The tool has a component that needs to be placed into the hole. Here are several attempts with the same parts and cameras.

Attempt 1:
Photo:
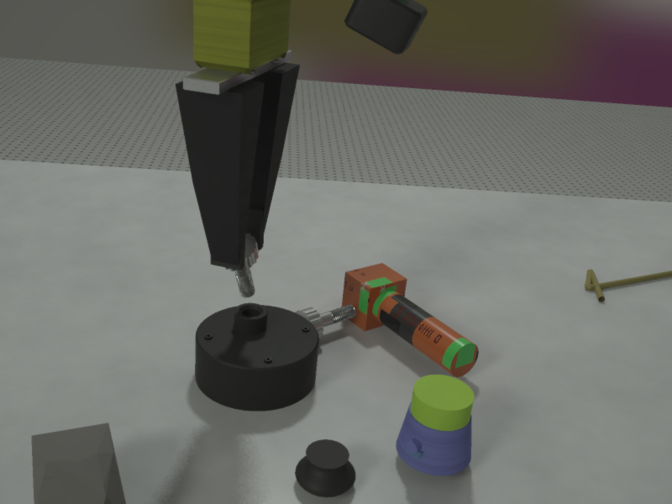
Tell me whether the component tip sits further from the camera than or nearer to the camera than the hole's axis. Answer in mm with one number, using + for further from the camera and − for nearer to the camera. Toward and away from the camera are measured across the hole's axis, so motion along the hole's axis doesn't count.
5
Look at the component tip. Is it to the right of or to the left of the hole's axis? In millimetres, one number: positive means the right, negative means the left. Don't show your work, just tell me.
-3
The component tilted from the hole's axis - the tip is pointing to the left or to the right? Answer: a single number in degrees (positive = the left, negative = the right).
-10
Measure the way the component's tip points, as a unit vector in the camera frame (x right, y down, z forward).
[0.05, 0.65, 0.76]

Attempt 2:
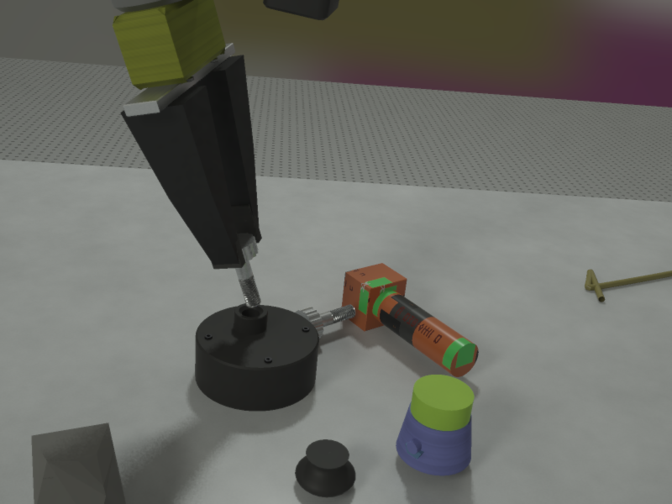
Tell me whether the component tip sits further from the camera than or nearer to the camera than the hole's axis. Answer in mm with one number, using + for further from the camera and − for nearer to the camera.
-1
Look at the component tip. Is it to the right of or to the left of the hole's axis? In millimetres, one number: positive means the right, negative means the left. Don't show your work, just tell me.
2
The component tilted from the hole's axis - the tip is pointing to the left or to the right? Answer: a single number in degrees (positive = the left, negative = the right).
-17
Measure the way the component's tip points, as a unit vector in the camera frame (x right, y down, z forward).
[0.20, 0.86, 0.46]

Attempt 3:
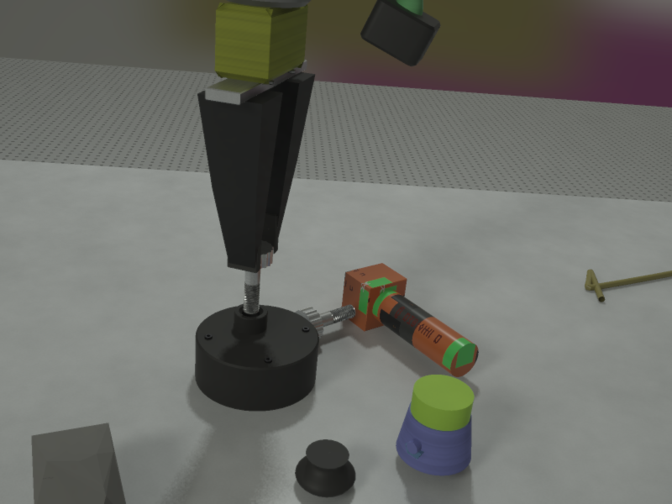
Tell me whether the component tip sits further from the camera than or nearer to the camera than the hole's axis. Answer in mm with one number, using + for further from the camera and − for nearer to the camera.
0
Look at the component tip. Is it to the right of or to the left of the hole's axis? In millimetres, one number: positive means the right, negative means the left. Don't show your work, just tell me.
0
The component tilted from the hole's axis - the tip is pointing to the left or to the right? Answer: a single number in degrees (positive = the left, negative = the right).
0
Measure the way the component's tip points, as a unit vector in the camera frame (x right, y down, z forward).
[-0.09, 0.90, 0.42]

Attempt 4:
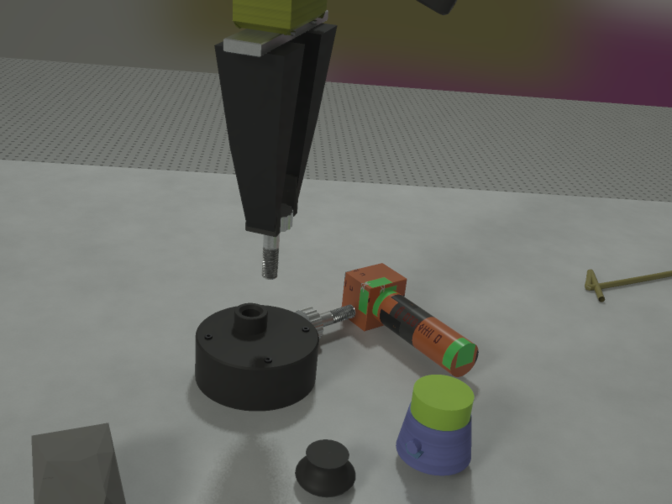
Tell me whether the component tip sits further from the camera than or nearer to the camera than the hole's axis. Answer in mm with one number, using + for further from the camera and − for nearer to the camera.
-9
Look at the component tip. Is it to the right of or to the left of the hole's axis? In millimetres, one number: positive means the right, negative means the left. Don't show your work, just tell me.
10
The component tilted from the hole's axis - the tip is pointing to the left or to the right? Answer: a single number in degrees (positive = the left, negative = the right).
0
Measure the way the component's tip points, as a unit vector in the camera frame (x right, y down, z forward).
[-0.08, 0.88, 0.46]

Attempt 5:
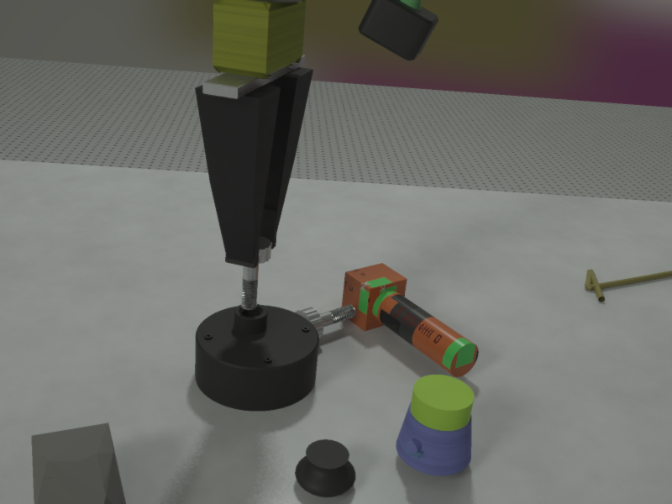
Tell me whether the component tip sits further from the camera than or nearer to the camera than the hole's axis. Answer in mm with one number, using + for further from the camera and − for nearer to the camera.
1
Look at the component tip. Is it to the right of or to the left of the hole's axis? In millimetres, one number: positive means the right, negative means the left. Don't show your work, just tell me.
-1
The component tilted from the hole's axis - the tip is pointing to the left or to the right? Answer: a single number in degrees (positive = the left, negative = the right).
0
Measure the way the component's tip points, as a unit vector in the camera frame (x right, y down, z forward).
[-0.09, 0.91, 0.41]

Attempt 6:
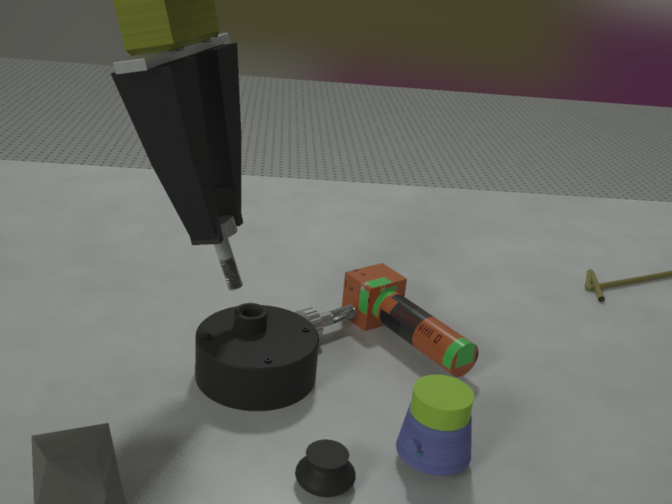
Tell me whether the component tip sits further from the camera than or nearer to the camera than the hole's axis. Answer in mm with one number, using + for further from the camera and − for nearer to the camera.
6
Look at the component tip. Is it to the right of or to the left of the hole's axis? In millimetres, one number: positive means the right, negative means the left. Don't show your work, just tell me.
-10
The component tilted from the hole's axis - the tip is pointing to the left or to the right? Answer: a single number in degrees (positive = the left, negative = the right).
-19
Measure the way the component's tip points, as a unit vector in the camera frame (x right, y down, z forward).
[0.25, 0.92, 0.31]

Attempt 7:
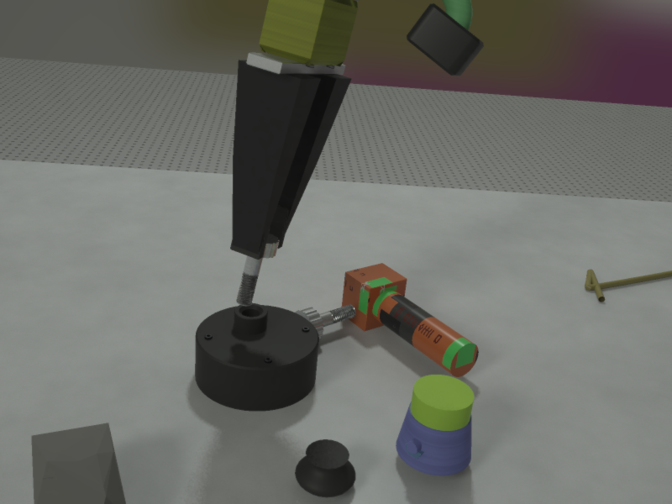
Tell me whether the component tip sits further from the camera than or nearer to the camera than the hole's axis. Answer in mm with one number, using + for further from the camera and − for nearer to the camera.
-10
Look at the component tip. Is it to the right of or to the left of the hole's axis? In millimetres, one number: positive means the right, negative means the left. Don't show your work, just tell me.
-5
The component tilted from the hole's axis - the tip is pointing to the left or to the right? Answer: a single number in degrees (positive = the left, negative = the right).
10
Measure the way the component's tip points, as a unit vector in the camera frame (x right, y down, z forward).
[-0.25, 0.92, 0.30]

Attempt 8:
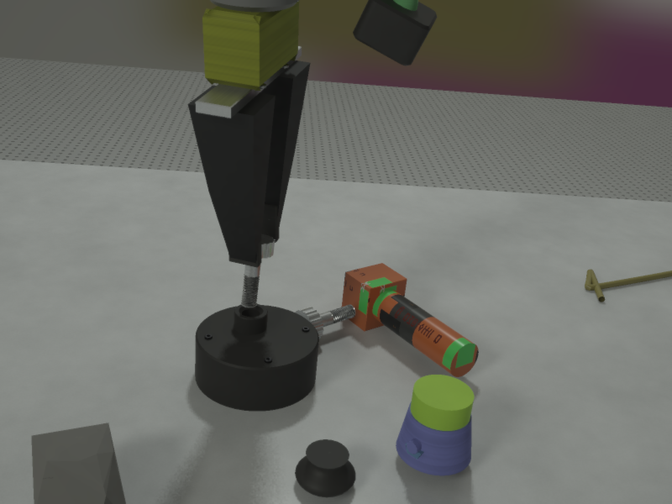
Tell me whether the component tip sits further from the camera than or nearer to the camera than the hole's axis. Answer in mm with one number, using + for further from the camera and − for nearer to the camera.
1
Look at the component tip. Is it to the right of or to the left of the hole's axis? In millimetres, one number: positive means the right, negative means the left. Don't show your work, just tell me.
-2
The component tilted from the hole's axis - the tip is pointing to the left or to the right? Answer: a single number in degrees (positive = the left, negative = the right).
3
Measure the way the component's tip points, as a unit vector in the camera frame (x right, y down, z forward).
[-0.13, 0.95, 0.30]
